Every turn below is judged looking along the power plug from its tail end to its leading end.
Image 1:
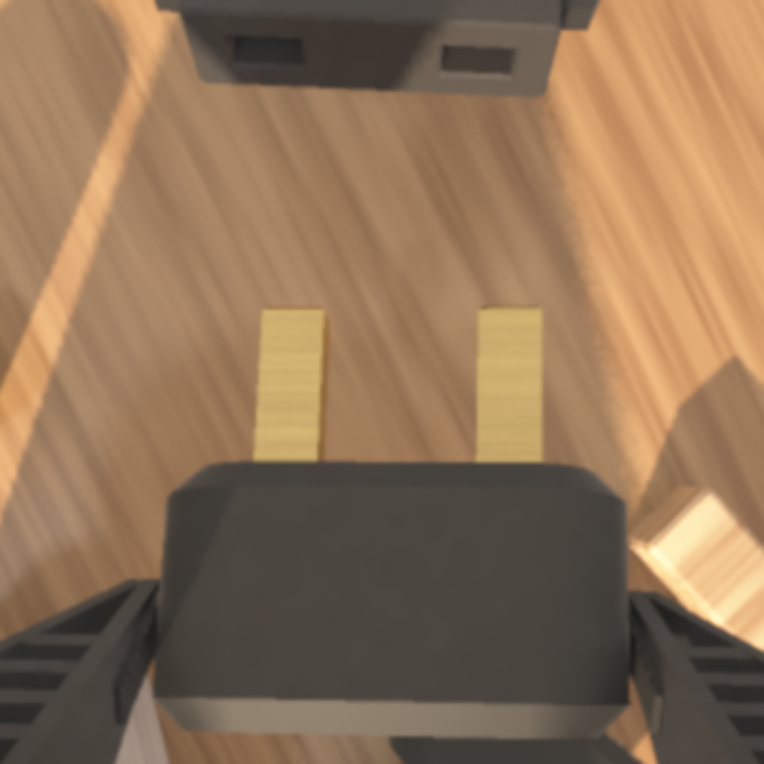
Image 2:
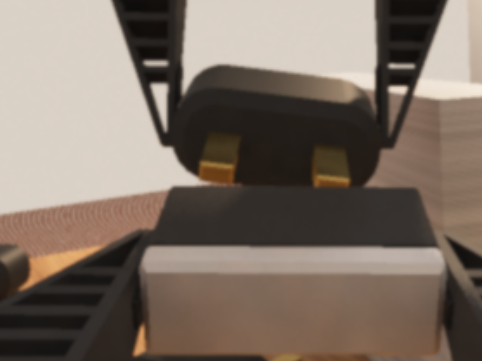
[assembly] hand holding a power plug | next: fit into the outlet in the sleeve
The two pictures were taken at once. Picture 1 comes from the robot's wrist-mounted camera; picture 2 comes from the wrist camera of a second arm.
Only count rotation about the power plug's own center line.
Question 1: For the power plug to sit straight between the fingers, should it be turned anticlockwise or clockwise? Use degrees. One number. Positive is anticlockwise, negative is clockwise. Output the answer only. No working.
-7
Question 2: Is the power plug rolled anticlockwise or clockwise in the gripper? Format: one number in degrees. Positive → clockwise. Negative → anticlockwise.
-7
